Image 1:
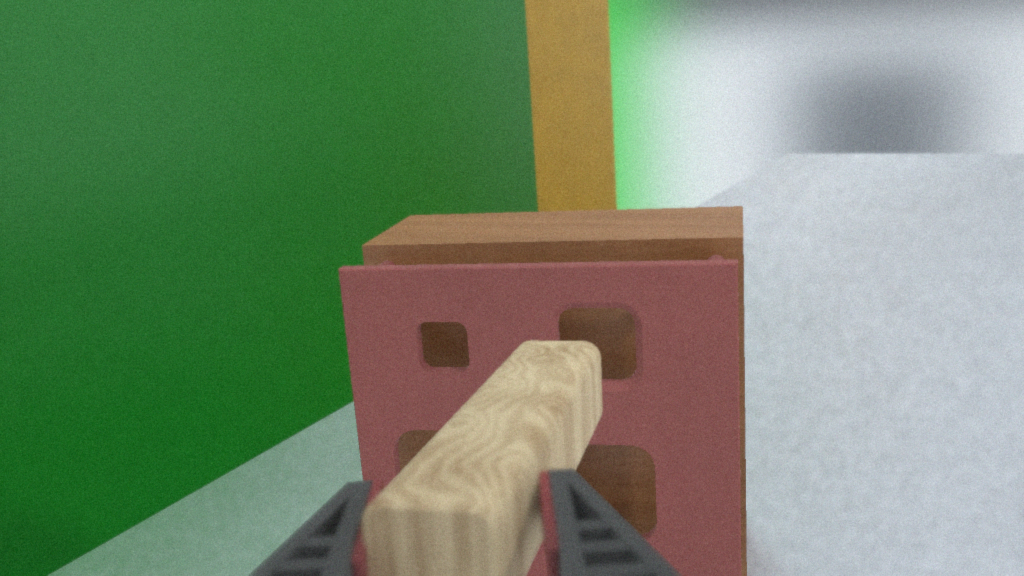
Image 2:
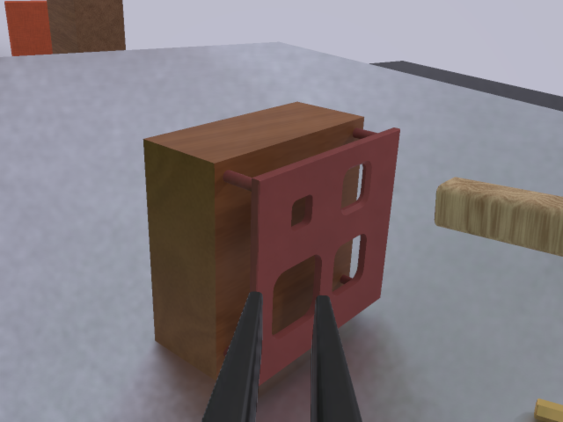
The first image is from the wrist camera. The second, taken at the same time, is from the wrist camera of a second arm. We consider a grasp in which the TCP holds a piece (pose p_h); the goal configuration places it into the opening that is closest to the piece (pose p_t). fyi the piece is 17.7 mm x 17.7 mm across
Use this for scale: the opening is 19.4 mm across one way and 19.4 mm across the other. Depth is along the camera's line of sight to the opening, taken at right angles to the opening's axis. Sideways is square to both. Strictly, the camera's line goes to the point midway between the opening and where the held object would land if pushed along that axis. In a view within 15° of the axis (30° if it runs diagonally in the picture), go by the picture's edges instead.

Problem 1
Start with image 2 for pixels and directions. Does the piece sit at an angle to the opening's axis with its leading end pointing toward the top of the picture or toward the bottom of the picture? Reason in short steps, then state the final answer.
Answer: Leading end at (444, 200)
30 mm back along its center line: (519, 217)
If it were straight, that would be at (518, 223)
The difference has a component of 6.0 px toward the top of the picture
At about 2.7 px/mm, that's 6.0 / 2.7 = 2.2 mm
Its back end leans asin(2.2 / 30) = 4° that way, so its leading end points toward the bottom of the picture
Answer: down
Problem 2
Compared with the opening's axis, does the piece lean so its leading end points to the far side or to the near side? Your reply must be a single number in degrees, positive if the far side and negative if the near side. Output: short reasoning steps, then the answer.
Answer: If it were straight, the piece would be seen about 69° from end-on
It's seen about 66° from end-on
Its back end leans 69 - 66 = 3° to the near side, so its leading end points to the far side
Answer: 3
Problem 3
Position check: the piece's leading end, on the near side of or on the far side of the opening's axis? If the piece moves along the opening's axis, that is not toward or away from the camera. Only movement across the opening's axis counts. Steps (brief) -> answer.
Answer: Image 2: leading end at (444, 200), opening at (356, 187)
Image 1: leading end at (559, 381), opening at (595, 347)
Let g be the gap along the axis, d the offset away from image 2's camera, and s the offset downward in image 2
s ≈ -5.7 mm
In image 2 it looks 35.1 mm out along the axis: 0.87 g + 0.49 d + 0.01 s = 35.1
In image 1 it looks -4.1 mm across the axis (right is positive): 1.0 d + 0.01 s = -4.1
Solving: g = 42.7 mm, d = -4.0 mm
Answer: near side
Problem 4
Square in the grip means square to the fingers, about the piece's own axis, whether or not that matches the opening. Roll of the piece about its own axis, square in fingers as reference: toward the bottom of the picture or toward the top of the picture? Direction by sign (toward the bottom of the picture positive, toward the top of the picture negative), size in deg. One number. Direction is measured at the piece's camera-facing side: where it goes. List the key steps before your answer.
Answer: Across its leading end, its midline runs from (443, 219) to (446, 181)
Square in the fingers, that would run from (443, 219) to (445, 181)
So it's rolled about 1° toward the top of the picture
Answer: -1
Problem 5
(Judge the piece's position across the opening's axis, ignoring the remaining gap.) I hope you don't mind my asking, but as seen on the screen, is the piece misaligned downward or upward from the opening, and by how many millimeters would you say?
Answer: Upward, 5.7 mm
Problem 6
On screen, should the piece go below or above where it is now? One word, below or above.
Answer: below
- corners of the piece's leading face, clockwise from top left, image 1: (519, 343), (597, 344), (599, 420), (523, 418)
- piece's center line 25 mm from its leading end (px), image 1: (534, 418)
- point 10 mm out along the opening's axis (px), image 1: (590, 360)
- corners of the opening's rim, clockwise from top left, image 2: (346, 172), (370, 162), (366, 201), (342, 213)
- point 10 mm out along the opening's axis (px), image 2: (375, 193)
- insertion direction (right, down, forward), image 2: [-0.75, -0.28, 0.59]
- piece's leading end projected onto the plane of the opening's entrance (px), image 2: (356, 174)
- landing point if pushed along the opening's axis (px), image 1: (588, 321)
